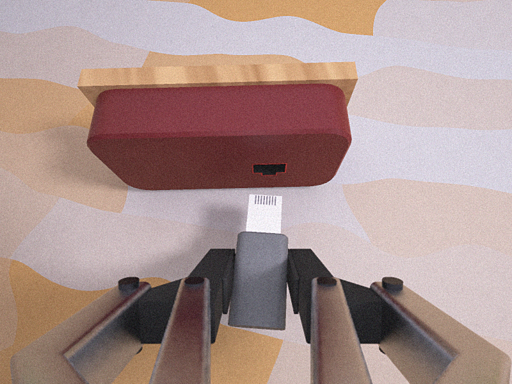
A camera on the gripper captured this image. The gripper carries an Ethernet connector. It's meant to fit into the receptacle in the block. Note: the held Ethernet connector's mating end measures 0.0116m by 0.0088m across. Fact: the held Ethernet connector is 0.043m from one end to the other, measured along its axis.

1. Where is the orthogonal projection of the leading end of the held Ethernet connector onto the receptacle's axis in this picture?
(270, 196)

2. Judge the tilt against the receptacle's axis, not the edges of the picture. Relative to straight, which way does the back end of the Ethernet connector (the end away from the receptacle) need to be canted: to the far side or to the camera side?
Far side

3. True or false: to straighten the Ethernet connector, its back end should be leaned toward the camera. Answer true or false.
false

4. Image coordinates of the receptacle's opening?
(269, 168)

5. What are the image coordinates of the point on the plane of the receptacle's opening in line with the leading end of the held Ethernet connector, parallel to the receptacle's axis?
(264, 171)

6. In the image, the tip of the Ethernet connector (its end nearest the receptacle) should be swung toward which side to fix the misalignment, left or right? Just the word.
left

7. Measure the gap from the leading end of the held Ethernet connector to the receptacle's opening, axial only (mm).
11.3 mm

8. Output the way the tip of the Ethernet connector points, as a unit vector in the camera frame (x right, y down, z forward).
[0.07, -0.88, 0.46]

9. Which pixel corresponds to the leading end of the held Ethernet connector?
(265, 198)

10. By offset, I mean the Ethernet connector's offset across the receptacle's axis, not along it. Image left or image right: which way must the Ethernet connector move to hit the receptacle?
Image right

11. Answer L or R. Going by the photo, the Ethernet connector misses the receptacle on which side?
L

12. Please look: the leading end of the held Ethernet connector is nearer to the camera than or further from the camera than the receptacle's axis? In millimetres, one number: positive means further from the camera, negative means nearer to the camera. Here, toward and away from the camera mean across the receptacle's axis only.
2.2

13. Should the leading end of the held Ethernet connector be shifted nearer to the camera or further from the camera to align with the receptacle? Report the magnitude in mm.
Nearer, 2.2 mm
